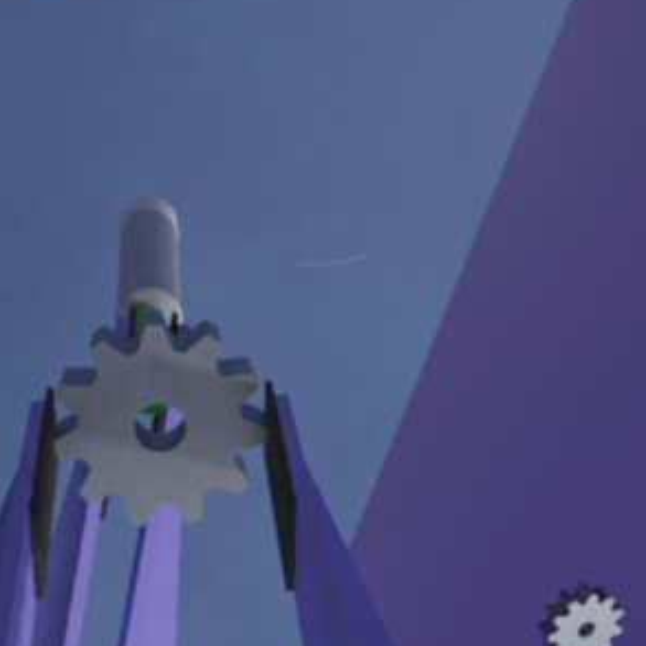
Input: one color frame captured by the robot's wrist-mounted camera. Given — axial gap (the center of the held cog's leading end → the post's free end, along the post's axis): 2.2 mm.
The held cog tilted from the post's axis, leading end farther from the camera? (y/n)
yes
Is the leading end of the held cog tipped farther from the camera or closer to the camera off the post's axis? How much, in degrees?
farther, 7°
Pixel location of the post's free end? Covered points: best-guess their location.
[148, 400]
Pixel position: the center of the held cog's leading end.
[159, 408]
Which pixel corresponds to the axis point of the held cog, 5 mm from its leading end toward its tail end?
[160, 419]
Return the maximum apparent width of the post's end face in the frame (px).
28 px
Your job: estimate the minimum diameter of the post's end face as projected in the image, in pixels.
25 px
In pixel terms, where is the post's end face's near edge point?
[148, 387]
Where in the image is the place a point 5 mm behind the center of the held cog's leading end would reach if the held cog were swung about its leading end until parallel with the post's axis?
[160, 422]
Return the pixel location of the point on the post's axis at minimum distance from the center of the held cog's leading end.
[148, 406]
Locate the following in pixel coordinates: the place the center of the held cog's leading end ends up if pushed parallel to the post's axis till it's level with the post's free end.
[159, 403]
